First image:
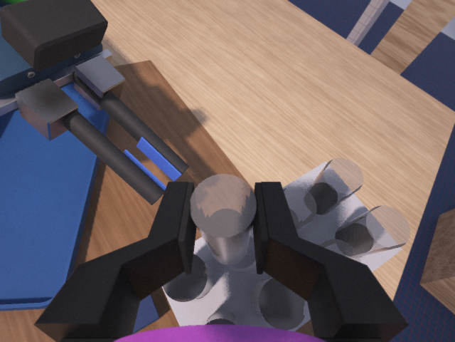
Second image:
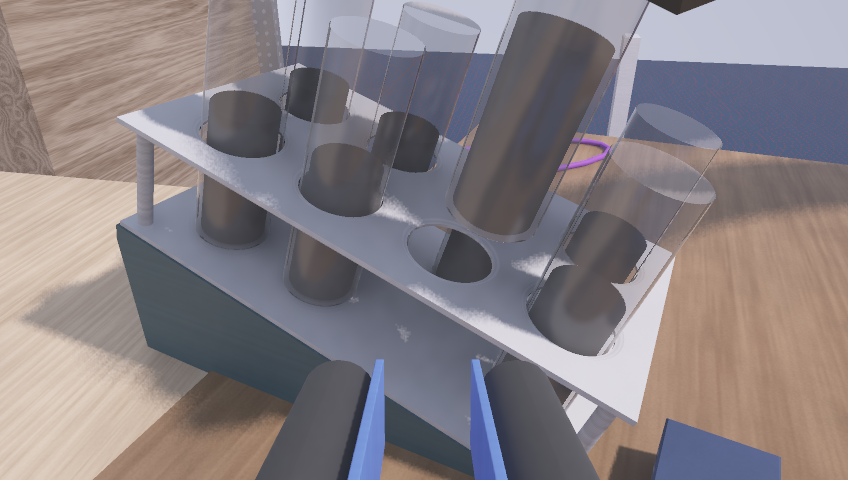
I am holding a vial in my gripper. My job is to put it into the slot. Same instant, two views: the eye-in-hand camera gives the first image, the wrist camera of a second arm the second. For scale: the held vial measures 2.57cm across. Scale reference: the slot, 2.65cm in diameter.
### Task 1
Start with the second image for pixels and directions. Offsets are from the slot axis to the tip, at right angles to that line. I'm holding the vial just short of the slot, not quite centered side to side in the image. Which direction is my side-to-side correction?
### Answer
Leftward.
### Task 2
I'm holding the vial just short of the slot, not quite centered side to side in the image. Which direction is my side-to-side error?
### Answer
Rightward.
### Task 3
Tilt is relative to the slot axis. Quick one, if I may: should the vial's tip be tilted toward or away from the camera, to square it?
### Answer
Toward
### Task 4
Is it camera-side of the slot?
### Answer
Yes.
